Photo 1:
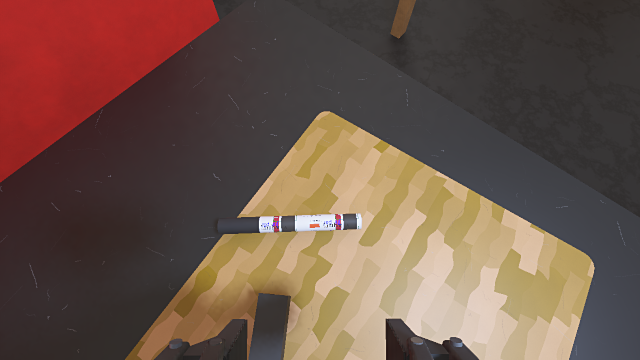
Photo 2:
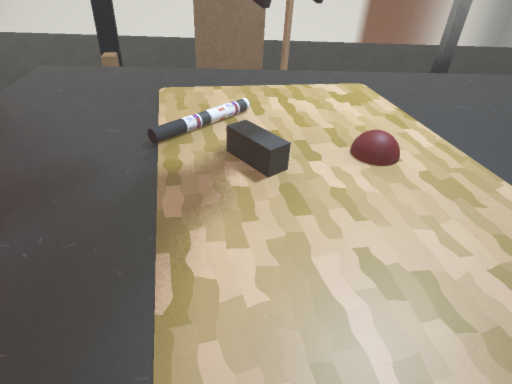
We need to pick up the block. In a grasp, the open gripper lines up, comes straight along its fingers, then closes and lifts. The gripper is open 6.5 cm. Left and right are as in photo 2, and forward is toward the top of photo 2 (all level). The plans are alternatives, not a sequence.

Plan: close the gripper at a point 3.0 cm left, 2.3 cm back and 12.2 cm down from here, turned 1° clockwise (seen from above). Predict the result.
It's held firmly, and lifts cleanly.

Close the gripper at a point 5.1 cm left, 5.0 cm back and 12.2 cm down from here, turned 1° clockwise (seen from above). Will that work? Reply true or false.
false

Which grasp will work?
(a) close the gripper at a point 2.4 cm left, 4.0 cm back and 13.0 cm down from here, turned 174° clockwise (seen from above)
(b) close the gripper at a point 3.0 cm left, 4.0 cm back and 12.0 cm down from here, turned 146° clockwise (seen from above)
(a)

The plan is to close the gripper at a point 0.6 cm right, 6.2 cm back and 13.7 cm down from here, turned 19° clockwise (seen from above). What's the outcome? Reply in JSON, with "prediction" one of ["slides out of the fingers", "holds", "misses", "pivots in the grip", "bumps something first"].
{"prediction": "bumps something first"}
